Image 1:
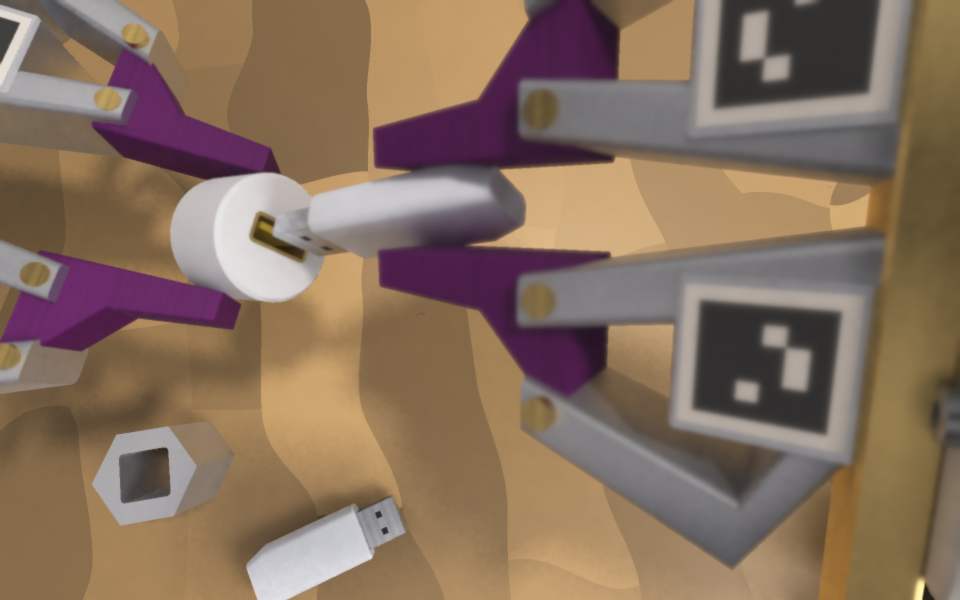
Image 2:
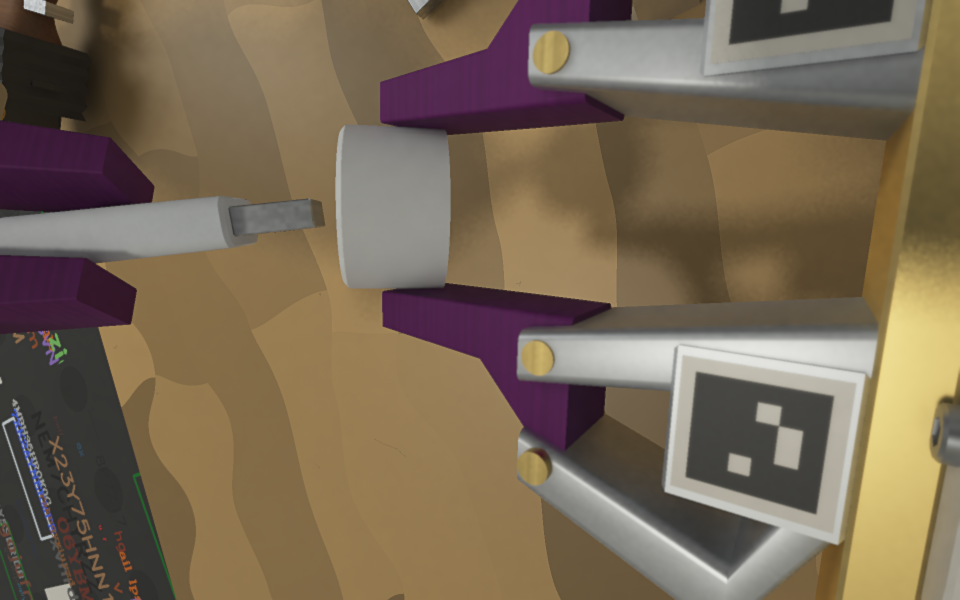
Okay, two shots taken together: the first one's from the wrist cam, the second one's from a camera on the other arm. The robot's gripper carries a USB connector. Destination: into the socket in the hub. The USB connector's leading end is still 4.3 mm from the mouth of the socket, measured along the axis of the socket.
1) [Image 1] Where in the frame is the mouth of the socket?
[281, 238]

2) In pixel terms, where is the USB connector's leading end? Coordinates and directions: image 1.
[298, 236]

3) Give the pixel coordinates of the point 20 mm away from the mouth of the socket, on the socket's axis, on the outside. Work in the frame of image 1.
[351, 237]

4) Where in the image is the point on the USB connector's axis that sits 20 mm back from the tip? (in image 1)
[374, 222]

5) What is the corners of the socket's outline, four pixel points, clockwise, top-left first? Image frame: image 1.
[259, 214], [308, 238], [302, 260], [252, 237]

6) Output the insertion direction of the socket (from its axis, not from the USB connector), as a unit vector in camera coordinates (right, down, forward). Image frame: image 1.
[-0.85, -0.06, 0.53]

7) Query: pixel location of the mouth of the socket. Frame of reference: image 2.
[345, 210]

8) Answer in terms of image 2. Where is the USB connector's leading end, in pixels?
[318, 213]

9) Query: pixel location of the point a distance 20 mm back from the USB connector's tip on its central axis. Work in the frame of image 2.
[189, 227]

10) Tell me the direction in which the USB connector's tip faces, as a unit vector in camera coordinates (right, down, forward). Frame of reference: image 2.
[0.98, -0.13, 0.14]

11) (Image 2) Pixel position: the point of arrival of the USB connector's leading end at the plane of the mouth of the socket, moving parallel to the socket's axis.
[345, 214]

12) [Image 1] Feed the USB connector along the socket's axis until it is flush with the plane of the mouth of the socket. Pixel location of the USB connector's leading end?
[284, 236]

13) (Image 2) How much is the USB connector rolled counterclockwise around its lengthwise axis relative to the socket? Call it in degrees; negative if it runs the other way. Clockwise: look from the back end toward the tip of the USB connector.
1.1

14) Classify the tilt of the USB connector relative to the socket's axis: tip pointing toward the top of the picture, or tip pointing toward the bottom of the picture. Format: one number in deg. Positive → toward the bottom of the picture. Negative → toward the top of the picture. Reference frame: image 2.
-7.5

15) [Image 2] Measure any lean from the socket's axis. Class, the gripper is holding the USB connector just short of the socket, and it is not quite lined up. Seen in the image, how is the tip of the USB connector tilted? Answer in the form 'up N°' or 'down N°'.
up 7.5°

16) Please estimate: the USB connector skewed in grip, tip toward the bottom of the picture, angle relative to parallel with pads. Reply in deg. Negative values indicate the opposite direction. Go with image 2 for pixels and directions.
-8.4

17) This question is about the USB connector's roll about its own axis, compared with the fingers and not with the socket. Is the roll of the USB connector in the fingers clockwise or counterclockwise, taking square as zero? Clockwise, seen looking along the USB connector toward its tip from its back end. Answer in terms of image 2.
Clockwise

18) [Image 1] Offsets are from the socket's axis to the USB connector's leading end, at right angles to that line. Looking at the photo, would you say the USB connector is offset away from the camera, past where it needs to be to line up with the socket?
Yes

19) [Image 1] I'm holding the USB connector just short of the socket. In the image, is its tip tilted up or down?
Down

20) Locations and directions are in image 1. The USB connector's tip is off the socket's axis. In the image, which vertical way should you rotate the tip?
Up
